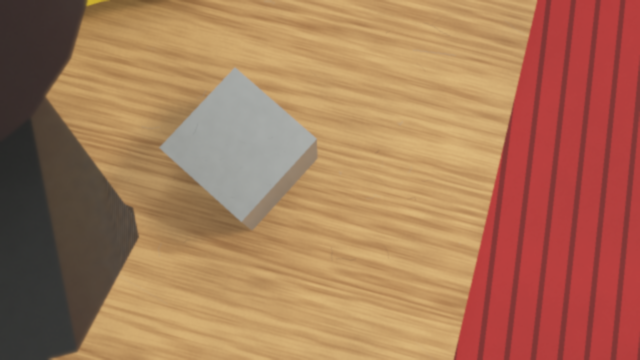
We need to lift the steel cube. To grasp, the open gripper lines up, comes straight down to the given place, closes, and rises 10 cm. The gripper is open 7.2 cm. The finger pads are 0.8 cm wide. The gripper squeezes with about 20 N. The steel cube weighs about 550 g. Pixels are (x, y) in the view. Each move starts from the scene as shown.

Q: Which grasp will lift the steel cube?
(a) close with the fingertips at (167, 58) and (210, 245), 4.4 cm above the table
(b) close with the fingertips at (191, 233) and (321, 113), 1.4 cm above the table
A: (b)

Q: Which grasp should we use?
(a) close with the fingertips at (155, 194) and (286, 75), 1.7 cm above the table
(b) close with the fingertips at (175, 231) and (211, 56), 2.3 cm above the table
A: (a)

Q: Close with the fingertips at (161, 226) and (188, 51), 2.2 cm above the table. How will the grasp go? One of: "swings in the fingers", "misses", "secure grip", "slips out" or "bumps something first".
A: slips out

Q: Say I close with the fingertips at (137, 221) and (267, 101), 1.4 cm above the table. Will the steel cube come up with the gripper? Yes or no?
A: Yes
